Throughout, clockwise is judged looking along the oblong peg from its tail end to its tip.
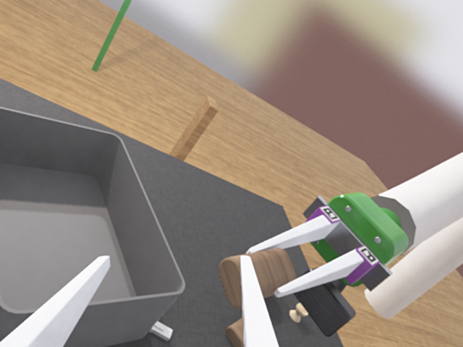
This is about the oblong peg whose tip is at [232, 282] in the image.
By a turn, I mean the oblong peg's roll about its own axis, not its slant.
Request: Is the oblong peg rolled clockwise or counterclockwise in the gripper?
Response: counterclockwise
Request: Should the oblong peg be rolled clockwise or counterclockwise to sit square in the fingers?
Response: clockwise
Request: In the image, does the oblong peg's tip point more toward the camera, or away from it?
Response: toward
